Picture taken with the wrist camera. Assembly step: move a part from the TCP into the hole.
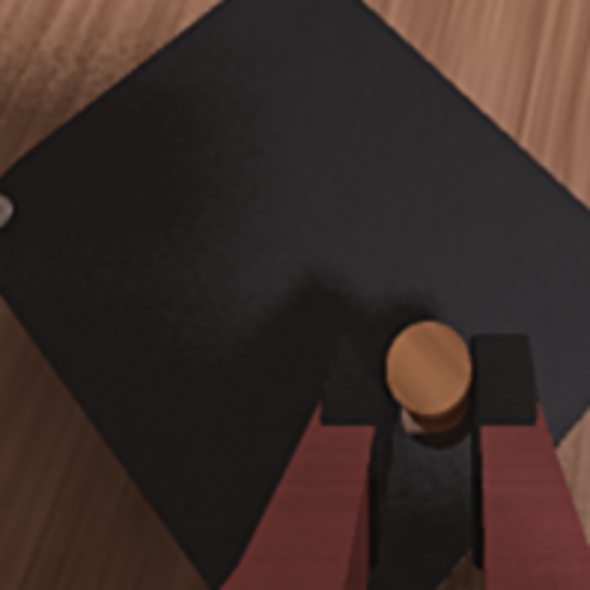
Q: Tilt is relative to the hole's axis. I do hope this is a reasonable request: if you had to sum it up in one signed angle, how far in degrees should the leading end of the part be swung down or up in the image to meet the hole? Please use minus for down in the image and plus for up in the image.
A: -6°
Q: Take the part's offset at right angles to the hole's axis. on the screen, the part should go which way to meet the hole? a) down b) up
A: b
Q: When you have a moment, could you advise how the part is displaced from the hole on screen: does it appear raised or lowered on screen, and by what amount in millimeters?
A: Lowered, 1.5 mm
